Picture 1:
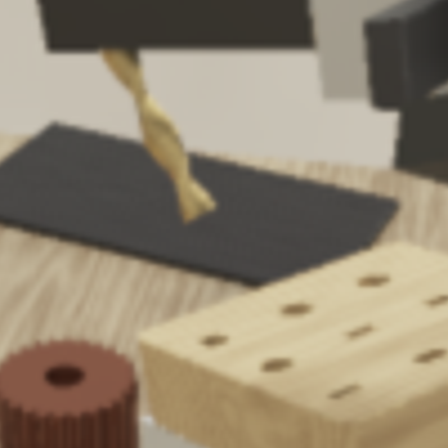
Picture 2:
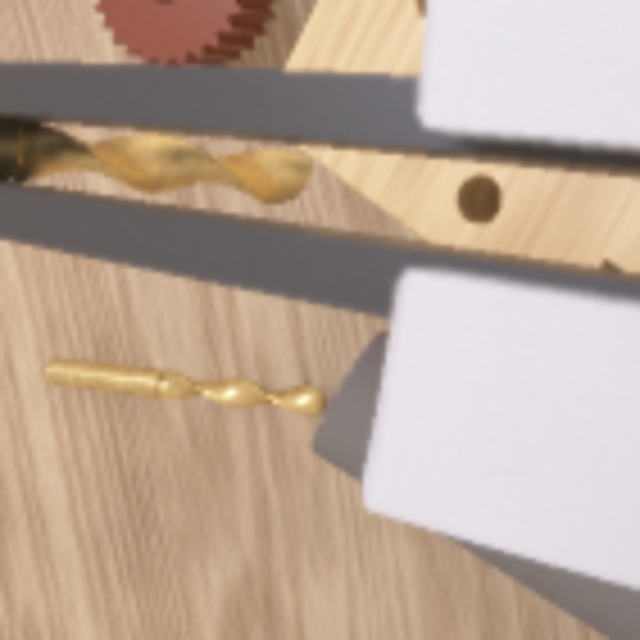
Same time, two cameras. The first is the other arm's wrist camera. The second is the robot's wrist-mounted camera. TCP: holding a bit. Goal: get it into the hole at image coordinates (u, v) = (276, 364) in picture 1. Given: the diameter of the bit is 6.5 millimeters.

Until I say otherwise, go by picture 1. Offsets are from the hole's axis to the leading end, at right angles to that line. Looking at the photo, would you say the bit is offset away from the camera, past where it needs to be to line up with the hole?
Yes
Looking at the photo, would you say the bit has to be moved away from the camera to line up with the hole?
No
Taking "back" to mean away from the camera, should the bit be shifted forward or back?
forward
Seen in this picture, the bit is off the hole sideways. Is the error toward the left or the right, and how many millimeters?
Toward the left, 10 mm
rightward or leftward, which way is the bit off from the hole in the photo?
leftward
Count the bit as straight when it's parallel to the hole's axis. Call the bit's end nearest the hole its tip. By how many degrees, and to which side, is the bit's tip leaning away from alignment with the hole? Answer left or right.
19 degrees, right
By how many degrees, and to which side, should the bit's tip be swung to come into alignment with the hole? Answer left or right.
19 degrees, left
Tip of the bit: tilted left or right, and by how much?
Right by 19°
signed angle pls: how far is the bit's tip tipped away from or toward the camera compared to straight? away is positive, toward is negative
-11°
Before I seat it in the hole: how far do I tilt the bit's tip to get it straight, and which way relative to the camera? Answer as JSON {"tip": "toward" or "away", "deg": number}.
{"tip": "away", "deg": 11}
